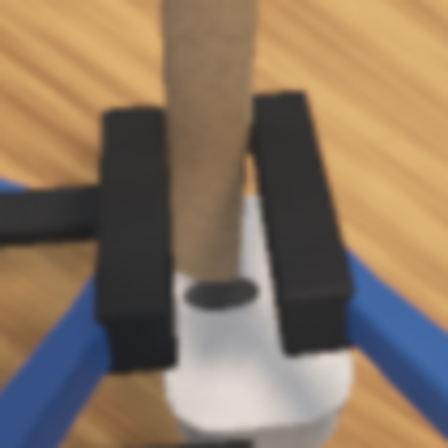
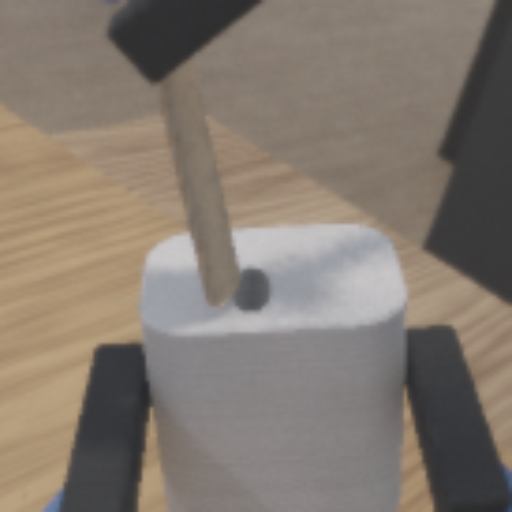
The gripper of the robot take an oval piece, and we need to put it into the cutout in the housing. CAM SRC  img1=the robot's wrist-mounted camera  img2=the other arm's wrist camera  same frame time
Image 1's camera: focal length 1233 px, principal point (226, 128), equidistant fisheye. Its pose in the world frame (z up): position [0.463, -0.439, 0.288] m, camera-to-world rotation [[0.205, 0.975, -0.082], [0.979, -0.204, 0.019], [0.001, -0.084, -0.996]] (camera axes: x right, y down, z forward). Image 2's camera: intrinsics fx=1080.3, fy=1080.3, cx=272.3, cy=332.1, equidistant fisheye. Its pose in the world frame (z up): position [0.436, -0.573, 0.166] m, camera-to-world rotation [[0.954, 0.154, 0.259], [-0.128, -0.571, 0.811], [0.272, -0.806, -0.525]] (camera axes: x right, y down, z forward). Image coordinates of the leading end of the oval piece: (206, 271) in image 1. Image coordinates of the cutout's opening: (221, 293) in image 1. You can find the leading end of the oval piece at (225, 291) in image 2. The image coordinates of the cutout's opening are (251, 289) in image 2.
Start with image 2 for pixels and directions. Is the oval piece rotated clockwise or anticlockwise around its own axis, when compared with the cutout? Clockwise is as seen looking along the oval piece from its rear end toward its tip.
clockwise
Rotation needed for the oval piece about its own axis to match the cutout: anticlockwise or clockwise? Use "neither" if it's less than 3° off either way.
anticlockwise
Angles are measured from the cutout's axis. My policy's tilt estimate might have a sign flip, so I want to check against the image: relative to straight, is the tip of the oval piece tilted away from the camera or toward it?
The tip is tilted toward the camera.
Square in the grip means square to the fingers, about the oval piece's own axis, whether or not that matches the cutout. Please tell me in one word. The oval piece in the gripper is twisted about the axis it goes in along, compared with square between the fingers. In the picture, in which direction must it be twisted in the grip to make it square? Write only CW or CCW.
CCW
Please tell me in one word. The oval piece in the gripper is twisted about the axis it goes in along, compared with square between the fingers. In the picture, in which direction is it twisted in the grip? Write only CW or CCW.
CW
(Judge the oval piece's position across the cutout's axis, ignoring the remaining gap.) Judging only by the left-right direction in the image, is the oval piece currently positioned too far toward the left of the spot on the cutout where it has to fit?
Yes
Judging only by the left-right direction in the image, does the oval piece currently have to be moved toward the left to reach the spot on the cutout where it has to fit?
No
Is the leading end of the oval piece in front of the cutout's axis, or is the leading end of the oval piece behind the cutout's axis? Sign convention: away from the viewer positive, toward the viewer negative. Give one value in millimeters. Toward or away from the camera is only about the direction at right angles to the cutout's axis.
-2.0
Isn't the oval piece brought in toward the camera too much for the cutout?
Yes
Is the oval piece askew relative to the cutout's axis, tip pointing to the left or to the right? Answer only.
right
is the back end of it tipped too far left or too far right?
left
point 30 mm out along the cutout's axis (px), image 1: (215, 235)
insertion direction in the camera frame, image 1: [0.03, 0.40, 0.92]
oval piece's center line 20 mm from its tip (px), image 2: (195, 163)
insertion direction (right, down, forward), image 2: [0.05, 0.84, 0.55]
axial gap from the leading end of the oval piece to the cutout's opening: 1.1 mm
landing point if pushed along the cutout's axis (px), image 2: (225, 298)
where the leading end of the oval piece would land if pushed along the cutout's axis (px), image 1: (206, 273)
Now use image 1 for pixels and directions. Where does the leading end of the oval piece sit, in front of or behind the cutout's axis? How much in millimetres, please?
behind, 3.7 mm
